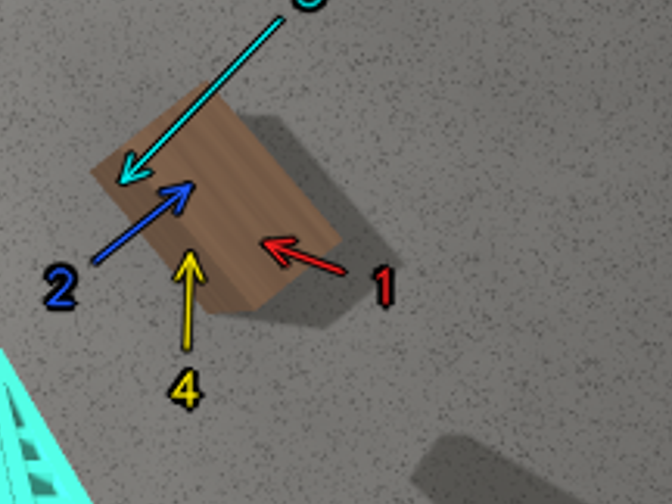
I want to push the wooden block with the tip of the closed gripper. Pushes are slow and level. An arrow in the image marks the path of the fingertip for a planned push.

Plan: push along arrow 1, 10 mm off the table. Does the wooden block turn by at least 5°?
No
